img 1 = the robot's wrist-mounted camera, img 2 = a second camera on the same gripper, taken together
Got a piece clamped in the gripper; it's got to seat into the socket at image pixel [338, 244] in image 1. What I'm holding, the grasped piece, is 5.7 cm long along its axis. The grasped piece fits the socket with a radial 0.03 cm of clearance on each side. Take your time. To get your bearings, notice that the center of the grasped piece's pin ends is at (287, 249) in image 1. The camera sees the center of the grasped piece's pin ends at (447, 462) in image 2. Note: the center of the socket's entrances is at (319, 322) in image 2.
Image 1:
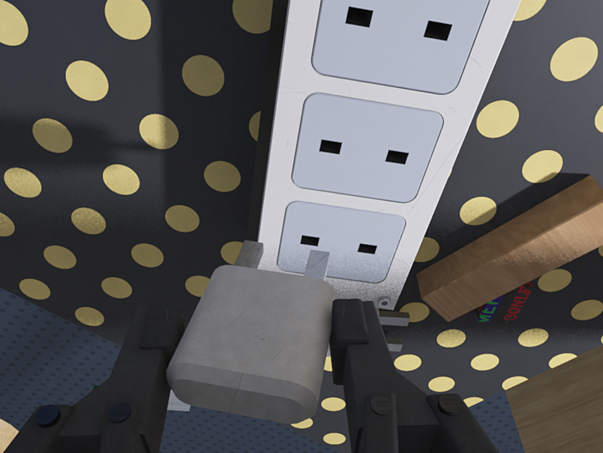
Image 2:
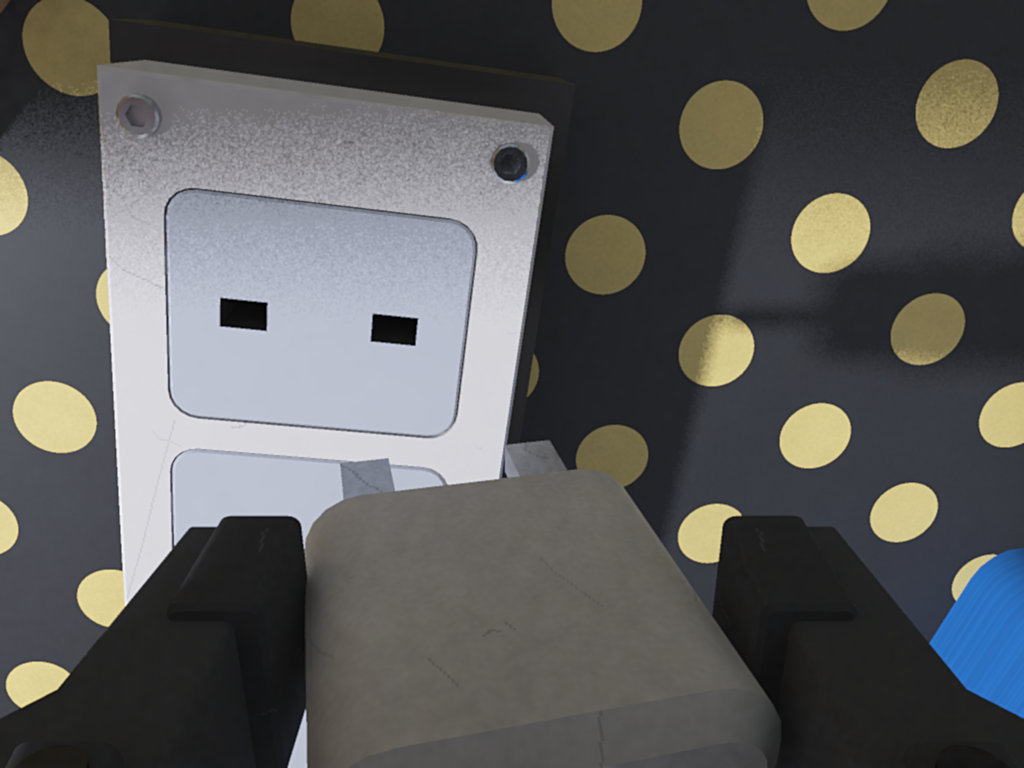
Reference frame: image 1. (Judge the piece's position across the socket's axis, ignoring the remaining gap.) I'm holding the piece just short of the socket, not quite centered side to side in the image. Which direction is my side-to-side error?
Leftward.
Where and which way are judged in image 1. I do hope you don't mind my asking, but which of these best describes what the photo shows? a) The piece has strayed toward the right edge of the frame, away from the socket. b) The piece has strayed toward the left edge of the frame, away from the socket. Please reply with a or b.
b
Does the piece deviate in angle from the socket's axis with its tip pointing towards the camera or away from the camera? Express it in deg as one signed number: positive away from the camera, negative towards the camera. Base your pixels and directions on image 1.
1
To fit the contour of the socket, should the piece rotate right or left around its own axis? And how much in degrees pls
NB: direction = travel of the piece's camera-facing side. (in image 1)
Right, 8°
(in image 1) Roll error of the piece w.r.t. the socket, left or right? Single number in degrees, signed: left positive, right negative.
8
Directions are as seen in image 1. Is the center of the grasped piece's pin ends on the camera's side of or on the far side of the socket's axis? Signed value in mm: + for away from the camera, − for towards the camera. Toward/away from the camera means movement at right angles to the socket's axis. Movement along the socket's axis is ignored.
-14
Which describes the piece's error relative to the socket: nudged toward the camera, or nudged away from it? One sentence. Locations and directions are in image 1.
It's nudged toward the camera.
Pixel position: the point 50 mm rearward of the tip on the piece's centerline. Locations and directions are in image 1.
(244, 378)
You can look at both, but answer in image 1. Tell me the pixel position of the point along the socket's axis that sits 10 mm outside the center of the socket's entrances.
(339, 263)
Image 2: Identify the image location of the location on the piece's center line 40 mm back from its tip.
(516, 670)
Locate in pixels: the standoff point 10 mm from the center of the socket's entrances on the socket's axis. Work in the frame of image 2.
(309, 345)
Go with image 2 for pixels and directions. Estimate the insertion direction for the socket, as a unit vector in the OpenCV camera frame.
[-0.08, -0.39, 0.92]
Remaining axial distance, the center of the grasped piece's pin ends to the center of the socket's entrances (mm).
19 mm
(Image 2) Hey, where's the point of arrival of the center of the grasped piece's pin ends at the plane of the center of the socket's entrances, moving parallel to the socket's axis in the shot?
(446, 403)
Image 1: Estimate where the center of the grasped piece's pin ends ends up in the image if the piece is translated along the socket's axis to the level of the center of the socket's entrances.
(290, 213)
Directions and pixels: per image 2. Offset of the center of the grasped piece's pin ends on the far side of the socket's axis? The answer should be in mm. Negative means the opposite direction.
10
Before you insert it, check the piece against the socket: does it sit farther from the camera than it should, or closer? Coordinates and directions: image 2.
Farther
